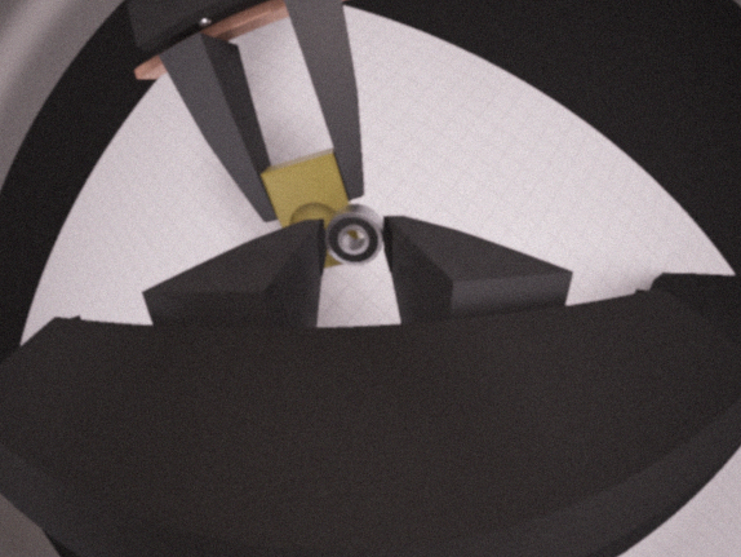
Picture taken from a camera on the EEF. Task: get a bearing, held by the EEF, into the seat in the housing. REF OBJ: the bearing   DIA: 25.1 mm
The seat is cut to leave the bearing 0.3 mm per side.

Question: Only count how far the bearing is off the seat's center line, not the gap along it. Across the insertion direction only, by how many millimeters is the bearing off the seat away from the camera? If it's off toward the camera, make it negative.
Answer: -3.9 mm
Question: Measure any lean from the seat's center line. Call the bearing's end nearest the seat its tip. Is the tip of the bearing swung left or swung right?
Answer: It's swung right.
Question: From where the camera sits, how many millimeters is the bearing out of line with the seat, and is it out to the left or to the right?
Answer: 19.0 mm, to the right
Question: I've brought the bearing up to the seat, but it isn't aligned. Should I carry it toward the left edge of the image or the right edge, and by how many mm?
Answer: The left edge, 19.0 mm
